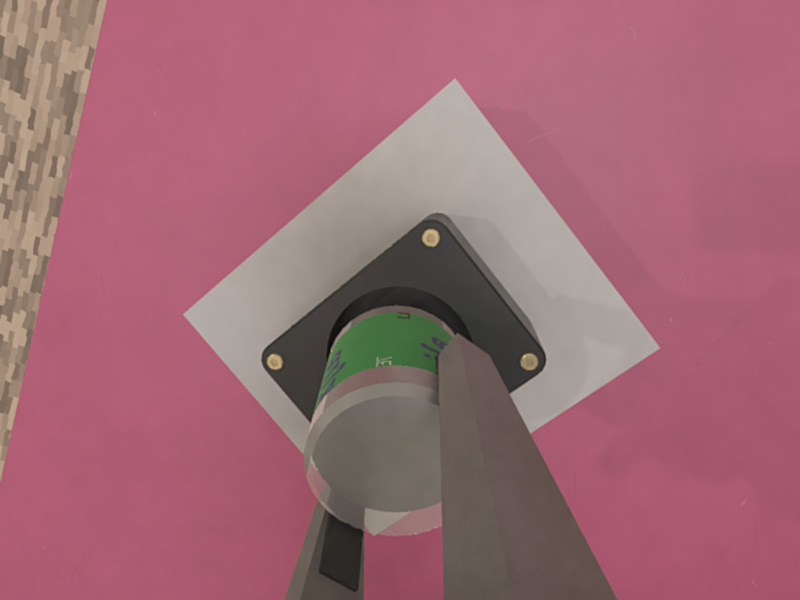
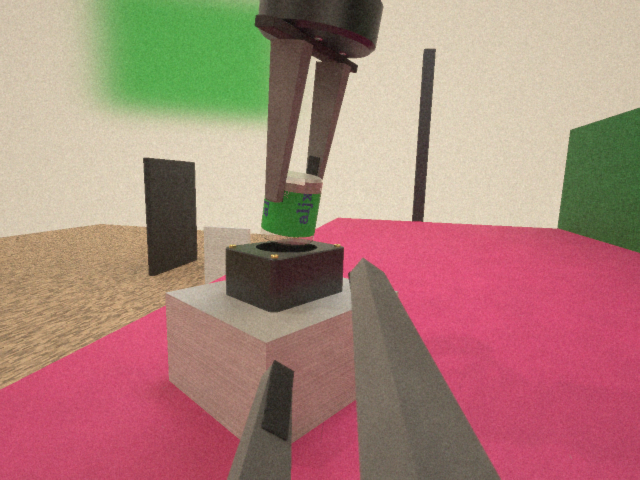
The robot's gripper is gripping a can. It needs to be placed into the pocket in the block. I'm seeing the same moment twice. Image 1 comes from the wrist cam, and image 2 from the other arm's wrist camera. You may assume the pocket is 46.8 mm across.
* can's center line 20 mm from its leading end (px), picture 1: (396, 400)
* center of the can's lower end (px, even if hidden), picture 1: (396, 366)
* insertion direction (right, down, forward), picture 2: [-0.03, 0.99, 0.16]
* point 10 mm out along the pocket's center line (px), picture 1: (395, 370)
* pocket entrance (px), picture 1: (399, 359)
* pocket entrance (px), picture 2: (286, 246)
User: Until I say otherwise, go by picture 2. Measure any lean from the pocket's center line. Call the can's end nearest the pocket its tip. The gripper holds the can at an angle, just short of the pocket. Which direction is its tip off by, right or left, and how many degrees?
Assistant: Left, 7 degrees
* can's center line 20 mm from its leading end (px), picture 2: (290, 212)
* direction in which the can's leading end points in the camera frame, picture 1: [0.00, -0.35, 0.94]
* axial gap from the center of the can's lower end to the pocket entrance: 6 mm
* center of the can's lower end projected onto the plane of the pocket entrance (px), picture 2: (286, 246)
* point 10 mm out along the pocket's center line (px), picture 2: (286, 233)
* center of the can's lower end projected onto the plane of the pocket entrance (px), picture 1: (399, 359)
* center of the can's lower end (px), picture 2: (286, 238)
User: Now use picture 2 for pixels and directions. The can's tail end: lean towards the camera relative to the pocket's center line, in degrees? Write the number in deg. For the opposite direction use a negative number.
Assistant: 8
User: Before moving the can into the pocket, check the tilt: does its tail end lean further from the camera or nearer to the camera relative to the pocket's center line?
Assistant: nearer
